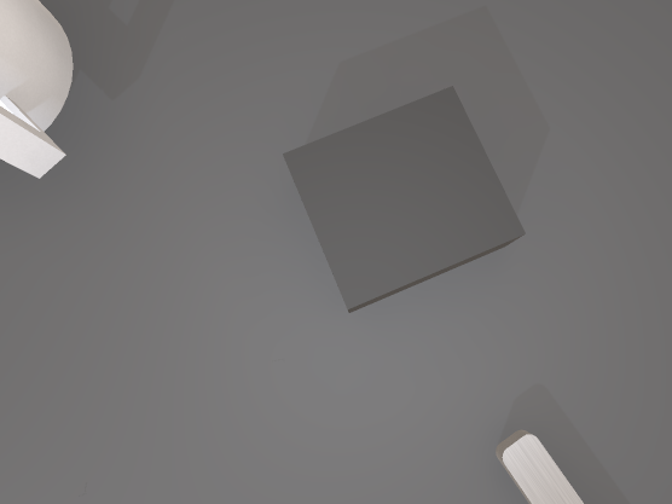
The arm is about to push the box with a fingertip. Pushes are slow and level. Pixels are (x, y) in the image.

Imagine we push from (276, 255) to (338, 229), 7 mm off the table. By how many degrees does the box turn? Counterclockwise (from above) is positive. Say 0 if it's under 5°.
0
